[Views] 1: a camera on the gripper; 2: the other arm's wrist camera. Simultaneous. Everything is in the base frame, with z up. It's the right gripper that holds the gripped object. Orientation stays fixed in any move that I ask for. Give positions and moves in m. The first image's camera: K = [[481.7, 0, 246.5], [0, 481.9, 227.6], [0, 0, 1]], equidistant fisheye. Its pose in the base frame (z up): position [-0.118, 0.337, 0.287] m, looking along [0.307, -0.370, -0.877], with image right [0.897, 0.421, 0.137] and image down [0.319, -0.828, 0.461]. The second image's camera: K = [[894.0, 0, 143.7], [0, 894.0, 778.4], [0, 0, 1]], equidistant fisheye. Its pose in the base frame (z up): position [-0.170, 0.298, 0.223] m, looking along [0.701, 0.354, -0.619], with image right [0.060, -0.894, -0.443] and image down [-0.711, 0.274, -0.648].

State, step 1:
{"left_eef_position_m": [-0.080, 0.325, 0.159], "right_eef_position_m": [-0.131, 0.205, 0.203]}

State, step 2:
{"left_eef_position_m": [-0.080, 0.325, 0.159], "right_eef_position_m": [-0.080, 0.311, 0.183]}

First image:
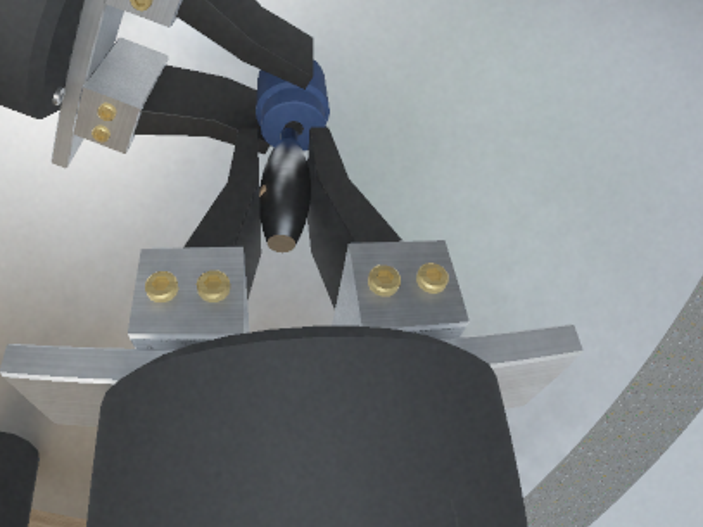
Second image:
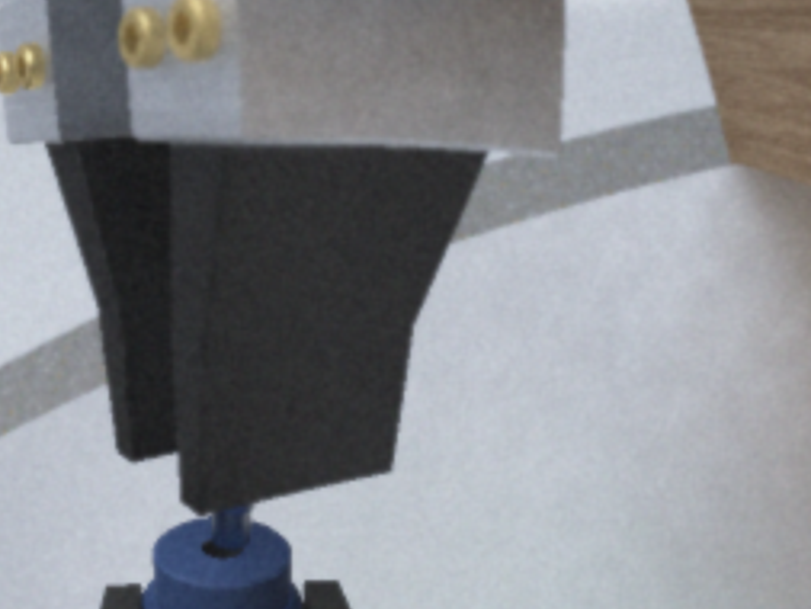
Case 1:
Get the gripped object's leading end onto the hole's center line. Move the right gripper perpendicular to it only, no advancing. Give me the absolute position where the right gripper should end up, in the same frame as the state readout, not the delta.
[-0.079, 0.312, 0.183]
